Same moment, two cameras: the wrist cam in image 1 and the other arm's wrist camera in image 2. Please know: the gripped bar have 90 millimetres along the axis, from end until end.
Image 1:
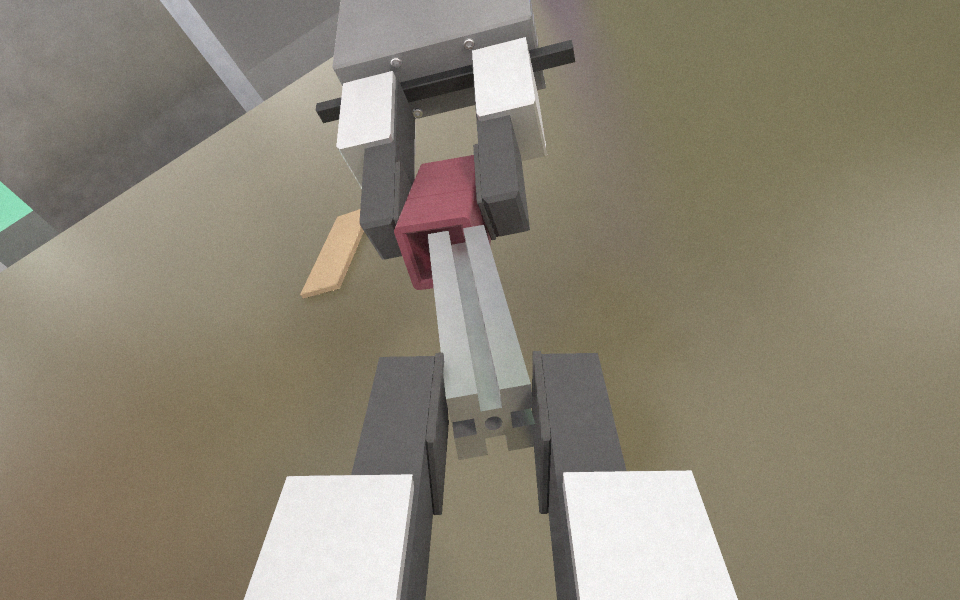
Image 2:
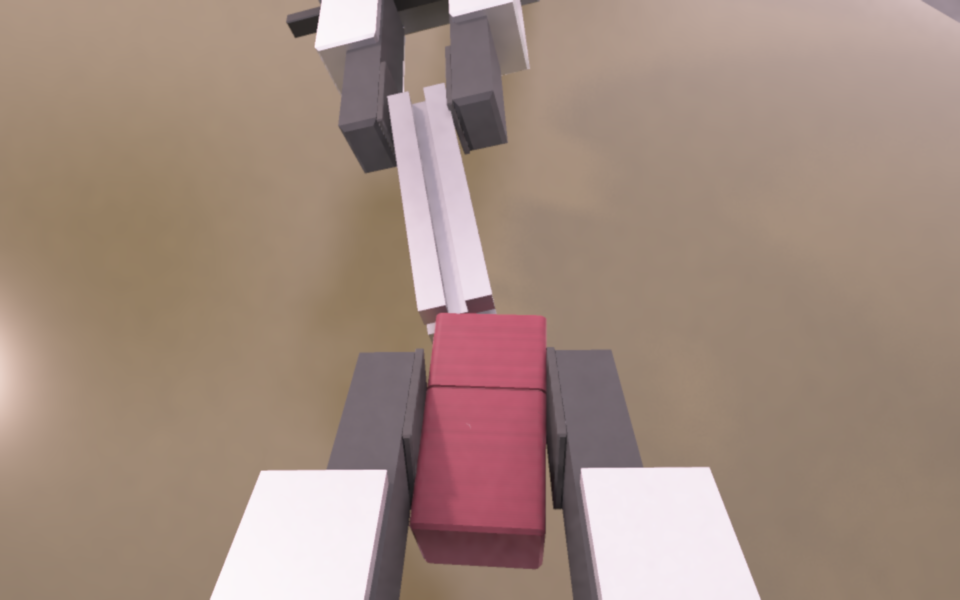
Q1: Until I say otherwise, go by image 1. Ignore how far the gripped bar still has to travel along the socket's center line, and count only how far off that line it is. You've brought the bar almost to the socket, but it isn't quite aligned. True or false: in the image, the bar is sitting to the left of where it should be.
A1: False
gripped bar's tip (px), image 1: [459, 254]

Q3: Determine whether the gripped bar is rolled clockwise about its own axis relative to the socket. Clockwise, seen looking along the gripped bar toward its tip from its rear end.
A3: yes

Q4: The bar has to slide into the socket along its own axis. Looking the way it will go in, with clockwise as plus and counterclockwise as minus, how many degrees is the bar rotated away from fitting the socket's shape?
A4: +5.7°
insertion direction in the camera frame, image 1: [0.10, -0.60, 0.79]

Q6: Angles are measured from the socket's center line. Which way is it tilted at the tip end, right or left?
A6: left
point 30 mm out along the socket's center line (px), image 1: [426, 304]
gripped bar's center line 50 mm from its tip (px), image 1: [475, 331]
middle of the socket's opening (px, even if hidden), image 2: [492, 344]
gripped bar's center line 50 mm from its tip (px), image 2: [437, 192]

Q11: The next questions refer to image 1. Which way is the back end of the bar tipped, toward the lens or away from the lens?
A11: Toward the lens
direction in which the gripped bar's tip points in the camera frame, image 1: [-0.12, -0.51, 0.85]
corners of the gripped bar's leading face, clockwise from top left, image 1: [427, 234], [483, 224], [490, 273], [436, 282]
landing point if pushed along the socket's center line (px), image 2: [459, 338]
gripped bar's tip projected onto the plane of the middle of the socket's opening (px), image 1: [461, 246]
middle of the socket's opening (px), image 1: [440, 255]

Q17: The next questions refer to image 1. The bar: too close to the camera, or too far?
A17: Too close

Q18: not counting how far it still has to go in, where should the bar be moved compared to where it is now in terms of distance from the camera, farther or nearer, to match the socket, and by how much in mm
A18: farther, 6 mm
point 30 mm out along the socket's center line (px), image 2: [498, 260]

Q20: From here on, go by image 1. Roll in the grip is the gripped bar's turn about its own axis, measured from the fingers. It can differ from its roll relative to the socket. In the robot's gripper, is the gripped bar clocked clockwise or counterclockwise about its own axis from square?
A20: counterclockwise
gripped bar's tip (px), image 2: [461, 321]
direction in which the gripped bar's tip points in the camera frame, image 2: [0.17, 0.81, -0.56]

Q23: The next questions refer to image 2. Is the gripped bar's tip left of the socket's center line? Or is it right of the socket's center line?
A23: left

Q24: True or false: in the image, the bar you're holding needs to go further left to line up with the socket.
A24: False
